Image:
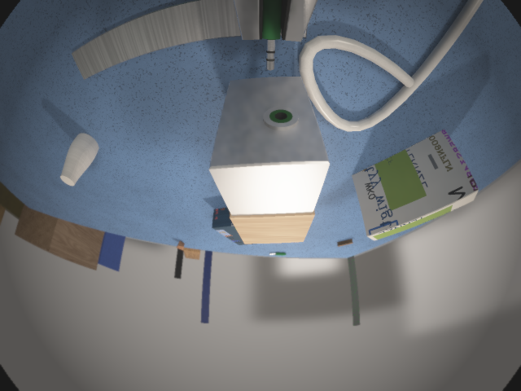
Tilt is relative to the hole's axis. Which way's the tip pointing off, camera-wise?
Toward the camera.
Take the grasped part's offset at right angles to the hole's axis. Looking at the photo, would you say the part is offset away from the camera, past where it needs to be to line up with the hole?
Yes
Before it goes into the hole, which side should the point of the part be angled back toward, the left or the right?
It should be angled back toward the right.
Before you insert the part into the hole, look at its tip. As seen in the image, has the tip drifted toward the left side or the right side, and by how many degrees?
The left side, 5 degrees
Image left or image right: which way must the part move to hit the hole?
Image right
